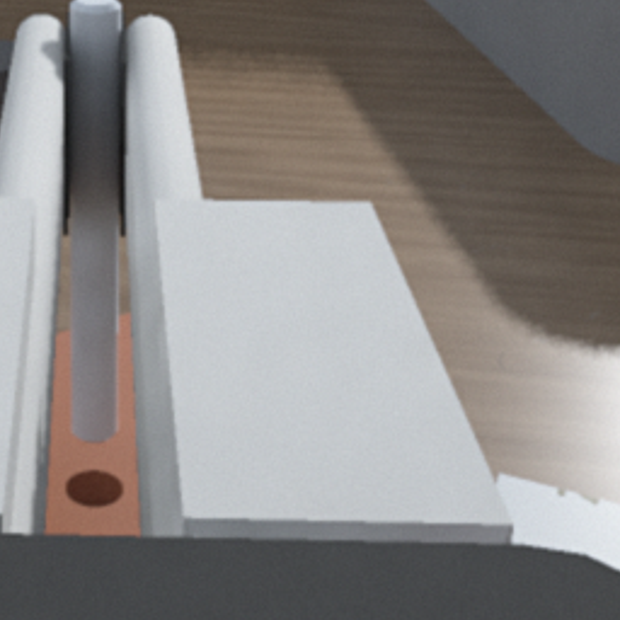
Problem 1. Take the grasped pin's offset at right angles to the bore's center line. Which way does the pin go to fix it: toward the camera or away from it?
Away from the camera, 4 mm.

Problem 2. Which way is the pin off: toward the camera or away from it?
Toward the camera, 4 mm.

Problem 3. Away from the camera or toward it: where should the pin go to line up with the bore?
Away from it
